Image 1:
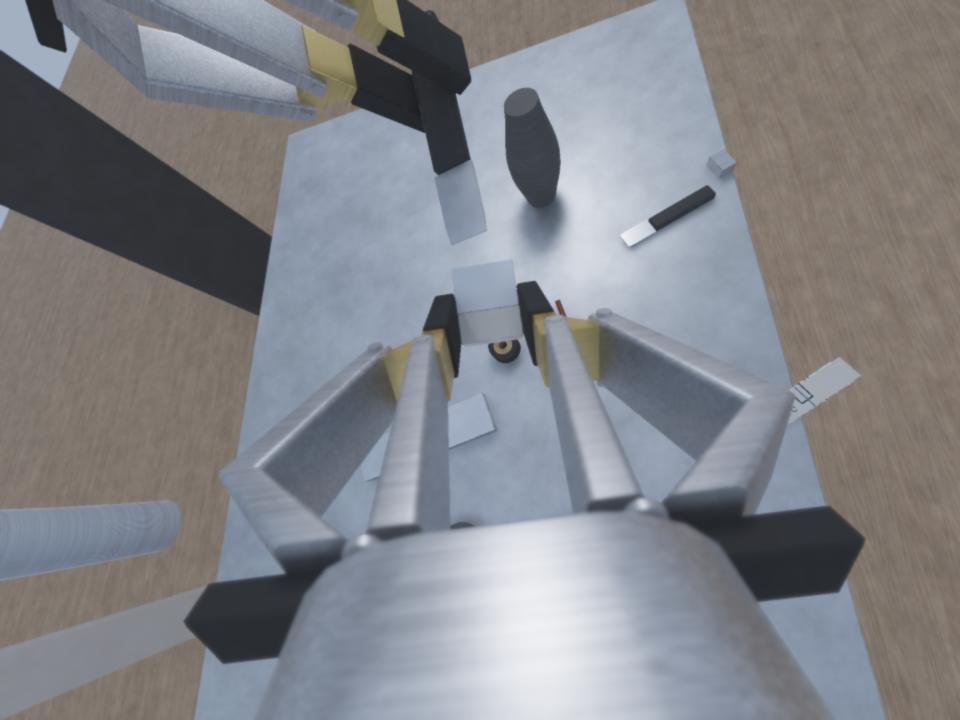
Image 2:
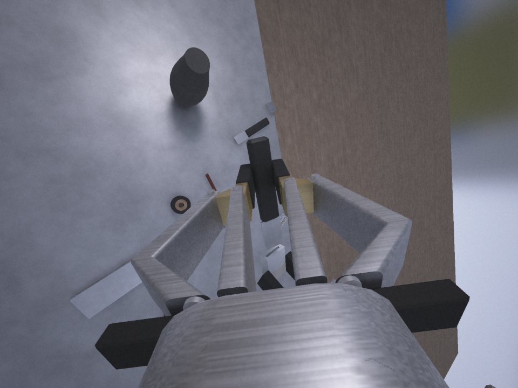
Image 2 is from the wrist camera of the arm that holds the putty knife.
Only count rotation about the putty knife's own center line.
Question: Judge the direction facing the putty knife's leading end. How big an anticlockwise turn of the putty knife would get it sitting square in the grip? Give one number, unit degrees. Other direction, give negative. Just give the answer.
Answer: 25
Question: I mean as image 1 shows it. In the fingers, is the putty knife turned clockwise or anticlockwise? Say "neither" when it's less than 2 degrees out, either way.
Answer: Clockwise
